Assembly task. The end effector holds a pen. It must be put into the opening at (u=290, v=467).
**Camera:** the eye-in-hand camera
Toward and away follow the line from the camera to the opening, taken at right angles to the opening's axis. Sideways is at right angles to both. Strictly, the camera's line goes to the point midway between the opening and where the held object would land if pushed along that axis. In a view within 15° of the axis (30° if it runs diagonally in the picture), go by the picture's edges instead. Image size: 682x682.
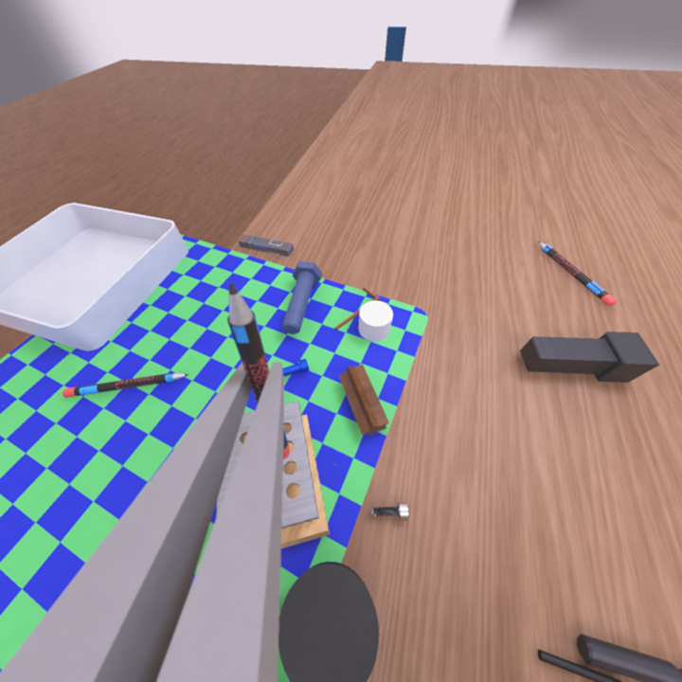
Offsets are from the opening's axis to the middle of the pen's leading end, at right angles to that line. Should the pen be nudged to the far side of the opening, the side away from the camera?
Yes
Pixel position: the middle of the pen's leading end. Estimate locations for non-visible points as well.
x=282, y=452
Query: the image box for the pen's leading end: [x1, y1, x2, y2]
[276, 447, 288, 458]
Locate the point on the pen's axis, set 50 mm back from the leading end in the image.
x=267, y=403
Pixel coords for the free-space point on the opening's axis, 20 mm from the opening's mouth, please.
x=284, y=456
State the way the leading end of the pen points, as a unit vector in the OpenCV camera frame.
[0.00, 0.70, 0.71]
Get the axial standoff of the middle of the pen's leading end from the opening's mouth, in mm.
37 mm
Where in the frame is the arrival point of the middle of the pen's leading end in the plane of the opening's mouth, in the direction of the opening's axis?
x=293, y=475
